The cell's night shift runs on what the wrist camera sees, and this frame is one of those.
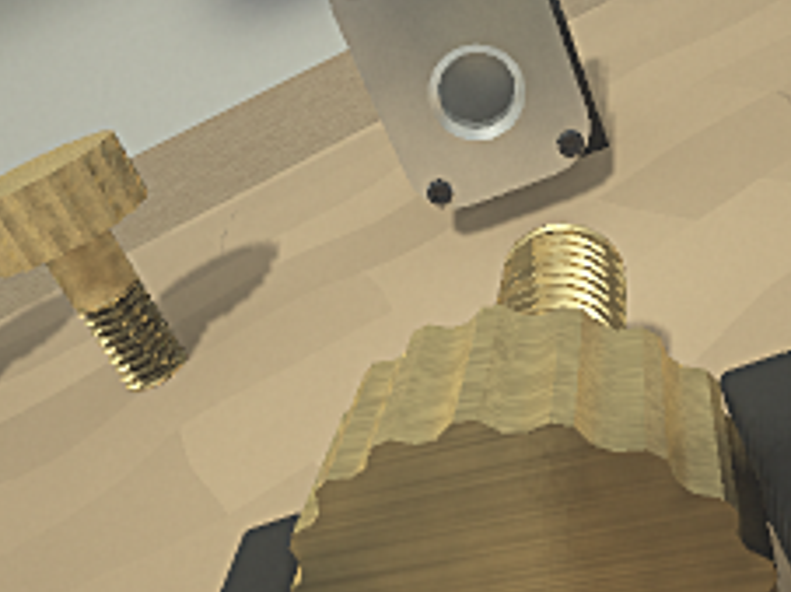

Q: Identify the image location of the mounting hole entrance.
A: (476, 93)
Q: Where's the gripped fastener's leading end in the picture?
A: (564, 275)
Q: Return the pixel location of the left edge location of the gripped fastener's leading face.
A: (508, 276)
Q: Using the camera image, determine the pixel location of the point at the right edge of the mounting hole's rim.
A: (516, 89)
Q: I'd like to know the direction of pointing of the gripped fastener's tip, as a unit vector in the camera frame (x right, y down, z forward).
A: [0.16, -0.49, 0.85]
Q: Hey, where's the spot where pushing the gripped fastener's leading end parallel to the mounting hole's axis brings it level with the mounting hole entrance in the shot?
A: (532, 104)
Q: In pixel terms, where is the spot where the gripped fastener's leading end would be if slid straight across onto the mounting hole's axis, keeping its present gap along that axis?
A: (473, 258)
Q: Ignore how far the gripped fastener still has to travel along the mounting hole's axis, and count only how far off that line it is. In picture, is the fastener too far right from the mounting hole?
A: Yes
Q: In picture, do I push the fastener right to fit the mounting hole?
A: No
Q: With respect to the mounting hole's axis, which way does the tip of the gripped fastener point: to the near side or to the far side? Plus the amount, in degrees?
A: near side, 3 deg
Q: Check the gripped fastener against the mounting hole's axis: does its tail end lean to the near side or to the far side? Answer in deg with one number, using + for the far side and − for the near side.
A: 3
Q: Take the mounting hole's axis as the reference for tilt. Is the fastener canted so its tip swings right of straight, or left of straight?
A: Right
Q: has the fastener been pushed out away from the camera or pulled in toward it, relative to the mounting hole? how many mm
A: pushed out away from the camera, 3 mm
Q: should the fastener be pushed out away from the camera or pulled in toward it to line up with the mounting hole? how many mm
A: pulled in toward the camera, 3 mm
